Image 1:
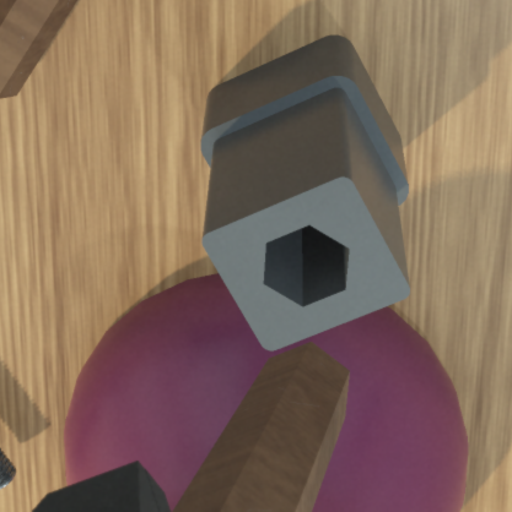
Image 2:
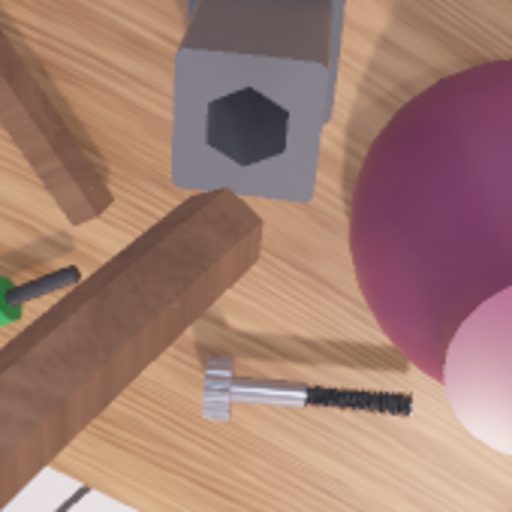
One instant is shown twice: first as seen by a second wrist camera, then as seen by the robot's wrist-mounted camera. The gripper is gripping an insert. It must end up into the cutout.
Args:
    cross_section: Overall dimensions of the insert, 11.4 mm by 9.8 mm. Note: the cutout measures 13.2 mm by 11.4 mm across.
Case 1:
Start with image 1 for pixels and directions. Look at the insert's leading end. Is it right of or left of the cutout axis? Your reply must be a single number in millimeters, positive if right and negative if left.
-0.1
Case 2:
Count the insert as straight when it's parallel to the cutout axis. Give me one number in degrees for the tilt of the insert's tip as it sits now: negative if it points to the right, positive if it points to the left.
-8°
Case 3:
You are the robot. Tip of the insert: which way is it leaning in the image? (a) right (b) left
a
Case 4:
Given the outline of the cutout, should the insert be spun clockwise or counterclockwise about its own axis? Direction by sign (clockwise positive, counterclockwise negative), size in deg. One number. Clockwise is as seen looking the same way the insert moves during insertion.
0
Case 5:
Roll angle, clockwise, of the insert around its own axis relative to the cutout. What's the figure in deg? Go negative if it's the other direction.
0
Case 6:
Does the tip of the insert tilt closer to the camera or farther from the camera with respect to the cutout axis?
Farther
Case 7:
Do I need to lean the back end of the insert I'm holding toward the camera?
No.
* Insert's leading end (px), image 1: [306, 387]
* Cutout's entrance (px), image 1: [306, 266]
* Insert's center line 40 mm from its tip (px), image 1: [251, 502]
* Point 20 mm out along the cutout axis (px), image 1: [307, 350]
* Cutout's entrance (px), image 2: [246, 127]
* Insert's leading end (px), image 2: [224, 227]
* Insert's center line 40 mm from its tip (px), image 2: [23, 405]
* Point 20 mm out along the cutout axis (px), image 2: [231, 195]
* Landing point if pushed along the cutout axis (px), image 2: [246, 128]
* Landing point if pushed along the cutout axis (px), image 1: [305, 266]
